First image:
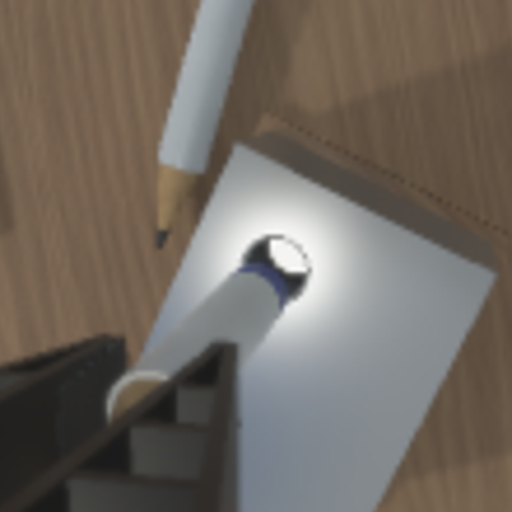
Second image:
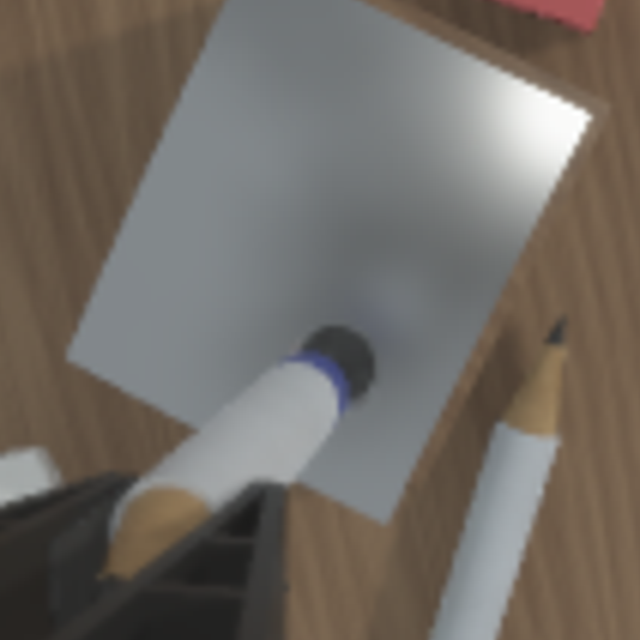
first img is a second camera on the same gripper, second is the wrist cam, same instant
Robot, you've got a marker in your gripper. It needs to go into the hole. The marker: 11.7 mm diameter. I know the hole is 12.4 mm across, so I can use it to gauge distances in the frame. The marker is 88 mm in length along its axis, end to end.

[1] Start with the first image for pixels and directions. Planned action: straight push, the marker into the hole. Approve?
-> Yes. It's lined up and straight, so push it straight in.
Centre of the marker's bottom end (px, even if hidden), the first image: (256, 293)
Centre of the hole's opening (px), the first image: (274, 270)
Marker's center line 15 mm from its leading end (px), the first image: (239, 313)
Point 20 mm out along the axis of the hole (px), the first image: (255, 292)
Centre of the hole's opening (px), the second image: (335, 366)
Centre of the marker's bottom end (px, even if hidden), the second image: (308, 391)
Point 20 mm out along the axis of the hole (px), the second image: (310, 393)
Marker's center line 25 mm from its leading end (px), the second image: (269, 433)
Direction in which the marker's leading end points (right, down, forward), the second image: [-0.01, -0.09, 1.00]

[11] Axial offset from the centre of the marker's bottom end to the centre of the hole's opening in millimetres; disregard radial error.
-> Can't tell exactly from this far: roughly 5 to 27 mm. A closer look would help.
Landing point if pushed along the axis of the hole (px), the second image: (333, 365)
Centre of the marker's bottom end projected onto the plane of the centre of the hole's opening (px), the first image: (276, 271)
